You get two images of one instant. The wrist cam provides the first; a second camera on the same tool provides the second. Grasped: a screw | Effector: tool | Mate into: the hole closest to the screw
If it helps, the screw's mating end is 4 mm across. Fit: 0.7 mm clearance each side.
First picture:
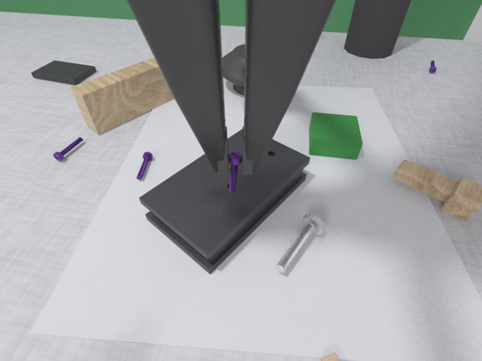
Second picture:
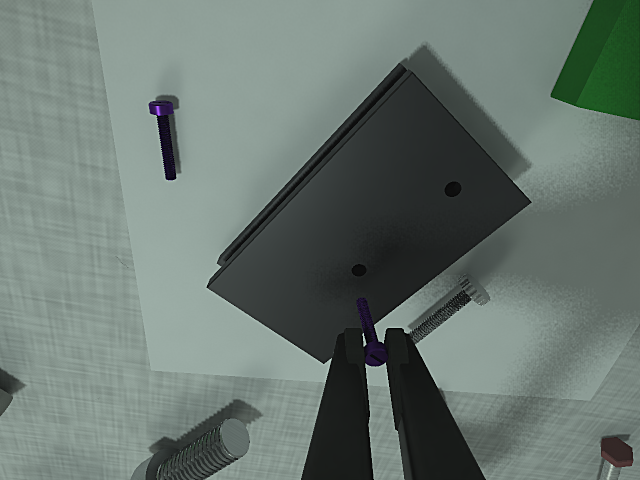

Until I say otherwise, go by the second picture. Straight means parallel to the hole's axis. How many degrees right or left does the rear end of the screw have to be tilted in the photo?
4.7° left.
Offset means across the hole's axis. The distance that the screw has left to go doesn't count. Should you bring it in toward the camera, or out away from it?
In toward the camera
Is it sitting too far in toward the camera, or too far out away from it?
Too far out away from it
